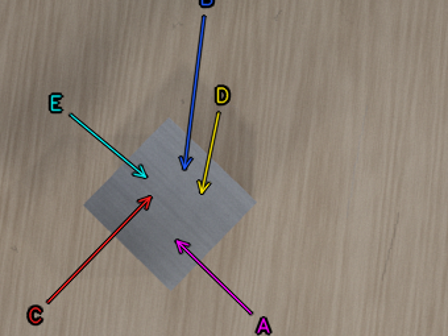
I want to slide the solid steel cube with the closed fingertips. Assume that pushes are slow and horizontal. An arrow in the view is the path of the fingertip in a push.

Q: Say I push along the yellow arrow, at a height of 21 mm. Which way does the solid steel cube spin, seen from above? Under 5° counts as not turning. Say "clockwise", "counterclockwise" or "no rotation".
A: clockwise
